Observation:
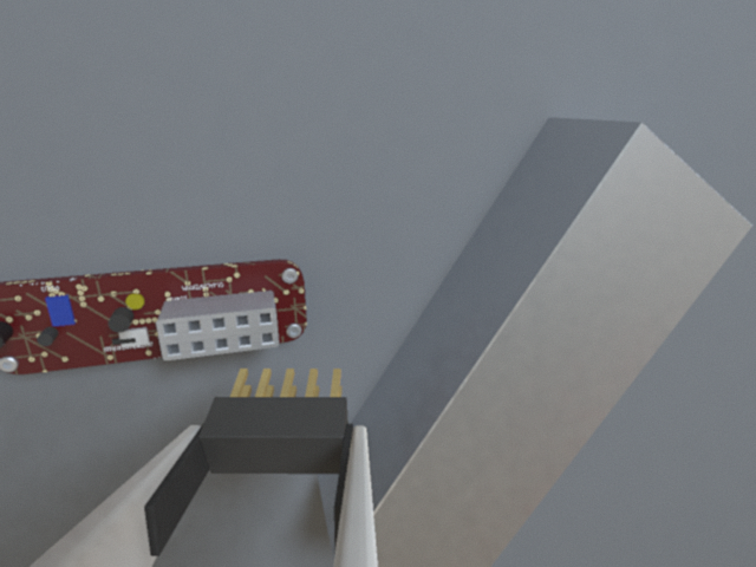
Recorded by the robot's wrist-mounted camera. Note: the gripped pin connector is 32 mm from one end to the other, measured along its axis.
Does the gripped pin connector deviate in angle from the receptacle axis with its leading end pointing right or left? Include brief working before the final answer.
Leading end at [292, 379]
30 mm back along its center line: [275, 451]
If it were straight, that would be at [301, 434]
The difference has a component of 25.5 px left
At about 3.49 px/mm, that's 25.5 / 3.49 = 7.3 mm
Its tail end leans asin(7.3 / 30) = 14° that way, so its leading end points right
Answer: Right
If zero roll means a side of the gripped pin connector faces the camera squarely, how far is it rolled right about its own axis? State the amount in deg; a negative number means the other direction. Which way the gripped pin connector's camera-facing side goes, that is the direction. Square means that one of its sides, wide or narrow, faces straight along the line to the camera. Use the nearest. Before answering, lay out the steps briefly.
Across its leading end, its midline runs from [242, 379] to [341, 379]
Square to the camera, that would run from [242, 369] to [340, 389]
So it's rolled about 15° left
Answer: -15
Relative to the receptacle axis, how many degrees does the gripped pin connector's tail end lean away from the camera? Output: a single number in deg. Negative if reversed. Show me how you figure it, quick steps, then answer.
If it were straight, the gripped pin connector would be seen about 32° from end-on
It's seen about 45° from end-on
Its tail end leans 45 - 32 = 13° farther from the camera, so its leading end points closer to the camera
Answer: 13
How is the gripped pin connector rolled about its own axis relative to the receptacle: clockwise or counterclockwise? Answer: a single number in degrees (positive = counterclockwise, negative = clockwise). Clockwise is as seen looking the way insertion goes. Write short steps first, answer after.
Across its leading end, its midline runs from [242, 379] to [341, 379]
Matched to the receptacle, that would run from [242, 378] to [341, 380]
So it's rolled about 1° counterclockwise
Answer: 1
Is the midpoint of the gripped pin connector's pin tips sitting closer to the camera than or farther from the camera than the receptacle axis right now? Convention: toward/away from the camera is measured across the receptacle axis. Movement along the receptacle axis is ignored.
Farther
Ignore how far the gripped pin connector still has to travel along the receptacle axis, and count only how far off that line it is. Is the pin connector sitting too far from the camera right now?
Yes
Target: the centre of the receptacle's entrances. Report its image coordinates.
[220, 334]
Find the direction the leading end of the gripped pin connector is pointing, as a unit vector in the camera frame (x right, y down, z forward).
[0.01, -0.54, 0.84]
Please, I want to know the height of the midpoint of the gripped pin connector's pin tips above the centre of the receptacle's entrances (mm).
13.6 mm
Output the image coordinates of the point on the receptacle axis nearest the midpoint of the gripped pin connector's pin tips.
[218, 352]
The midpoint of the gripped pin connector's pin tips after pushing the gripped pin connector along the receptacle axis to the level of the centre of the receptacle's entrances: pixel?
[288, 360]
